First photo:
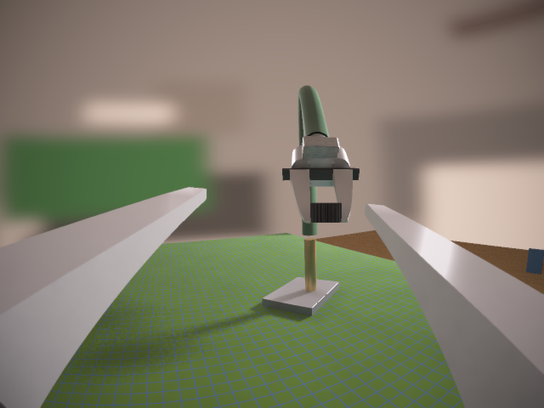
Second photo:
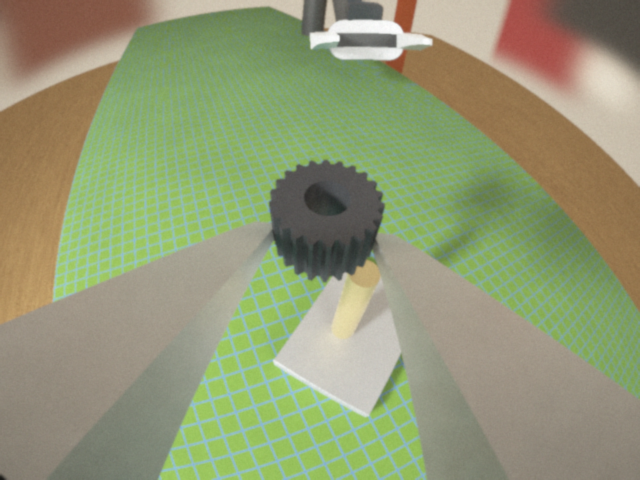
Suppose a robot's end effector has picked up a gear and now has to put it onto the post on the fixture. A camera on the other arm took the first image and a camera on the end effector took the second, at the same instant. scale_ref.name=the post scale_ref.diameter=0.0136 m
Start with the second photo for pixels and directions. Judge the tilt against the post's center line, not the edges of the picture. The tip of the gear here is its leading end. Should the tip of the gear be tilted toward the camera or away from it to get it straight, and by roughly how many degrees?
Toward the camera, 4°

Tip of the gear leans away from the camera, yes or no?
Yes

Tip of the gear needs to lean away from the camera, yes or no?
No

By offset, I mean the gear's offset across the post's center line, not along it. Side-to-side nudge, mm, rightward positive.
18.5 mm
